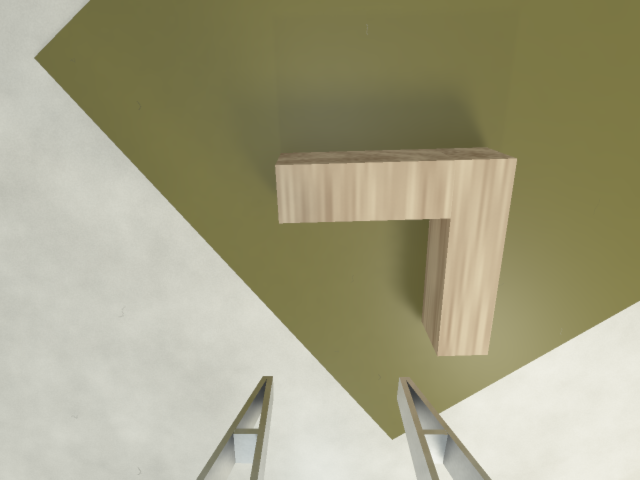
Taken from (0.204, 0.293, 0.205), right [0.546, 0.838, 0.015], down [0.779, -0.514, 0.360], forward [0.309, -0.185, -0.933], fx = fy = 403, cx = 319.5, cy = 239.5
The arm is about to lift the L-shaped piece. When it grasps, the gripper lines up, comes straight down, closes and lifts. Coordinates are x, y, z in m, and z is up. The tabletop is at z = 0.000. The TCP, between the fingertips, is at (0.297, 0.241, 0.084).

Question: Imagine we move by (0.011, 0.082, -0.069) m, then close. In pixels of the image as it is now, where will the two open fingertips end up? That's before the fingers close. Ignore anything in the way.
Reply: (431, 232) and (523, 234)

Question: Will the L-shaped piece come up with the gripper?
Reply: Yes

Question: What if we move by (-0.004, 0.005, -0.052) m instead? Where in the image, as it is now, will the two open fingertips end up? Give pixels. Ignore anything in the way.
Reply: (286, 301) and (382, 302)

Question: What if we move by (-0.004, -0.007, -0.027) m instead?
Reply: (259, 344) and (366, 345)
